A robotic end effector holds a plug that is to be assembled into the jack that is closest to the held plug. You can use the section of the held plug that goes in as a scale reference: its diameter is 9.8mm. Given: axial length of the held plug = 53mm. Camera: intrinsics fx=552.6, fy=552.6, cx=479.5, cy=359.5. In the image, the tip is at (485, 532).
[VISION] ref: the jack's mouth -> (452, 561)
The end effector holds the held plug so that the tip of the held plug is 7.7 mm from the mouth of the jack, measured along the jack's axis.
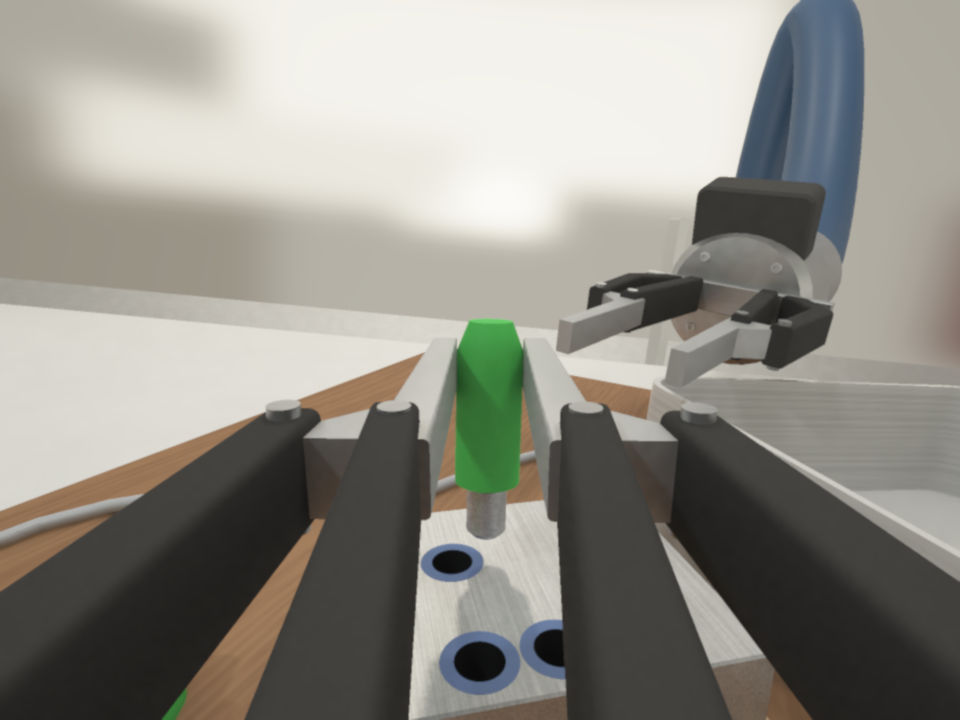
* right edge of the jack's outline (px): (472, 561)
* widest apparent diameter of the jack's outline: 41 px
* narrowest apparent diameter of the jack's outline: 25 px
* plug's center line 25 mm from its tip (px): (488, 436)
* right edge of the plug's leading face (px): (499, 533)
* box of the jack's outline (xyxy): [431, 549, 472, 574]
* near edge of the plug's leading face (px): (486, 539)
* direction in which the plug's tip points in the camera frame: [-0.02, 0.98, 0.18]
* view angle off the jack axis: 55°
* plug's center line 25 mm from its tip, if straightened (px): (486, 439)
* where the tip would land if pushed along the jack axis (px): (485, 560)
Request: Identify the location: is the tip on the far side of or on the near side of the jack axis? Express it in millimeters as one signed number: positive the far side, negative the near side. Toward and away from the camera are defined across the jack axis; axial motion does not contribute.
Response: 0.5
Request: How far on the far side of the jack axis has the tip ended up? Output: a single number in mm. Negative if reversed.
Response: 0.5
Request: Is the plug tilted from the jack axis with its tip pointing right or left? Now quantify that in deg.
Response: 1° left
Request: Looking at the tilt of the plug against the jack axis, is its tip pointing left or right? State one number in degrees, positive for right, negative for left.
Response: -1
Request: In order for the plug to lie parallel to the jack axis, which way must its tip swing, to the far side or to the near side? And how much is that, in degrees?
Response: 4° to the far side
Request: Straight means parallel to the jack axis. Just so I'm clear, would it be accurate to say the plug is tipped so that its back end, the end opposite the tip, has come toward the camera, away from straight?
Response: No
